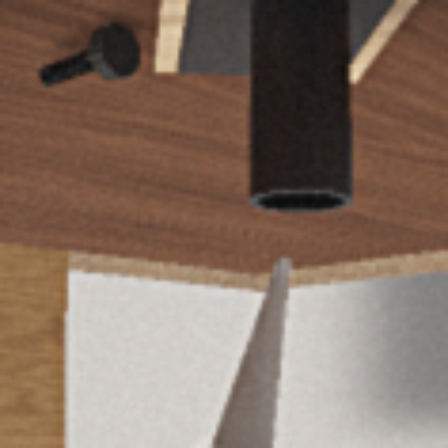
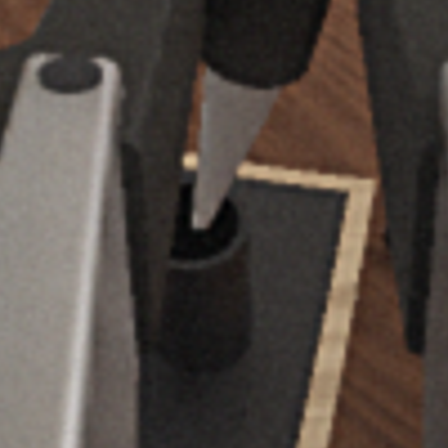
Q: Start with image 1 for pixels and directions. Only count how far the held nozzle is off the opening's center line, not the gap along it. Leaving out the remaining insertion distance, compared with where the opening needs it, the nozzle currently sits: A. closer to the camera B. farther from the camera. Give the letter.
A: A
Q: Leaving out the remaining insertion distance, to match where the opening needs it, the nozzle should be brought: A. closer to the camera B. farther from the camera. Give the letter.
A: B
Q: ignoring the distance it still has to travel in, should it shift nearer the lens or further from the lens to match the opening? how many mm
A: further from the lens, 8.0 mm
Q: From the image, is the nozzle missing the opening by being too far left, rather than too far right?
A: Yes
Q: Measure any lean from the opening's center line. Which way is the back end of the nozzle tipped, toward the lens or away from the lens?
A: Away from the lens
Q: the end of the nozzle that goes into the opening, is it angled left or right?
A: right
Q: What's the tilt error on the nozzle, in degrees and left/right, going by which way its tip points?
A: 13° right
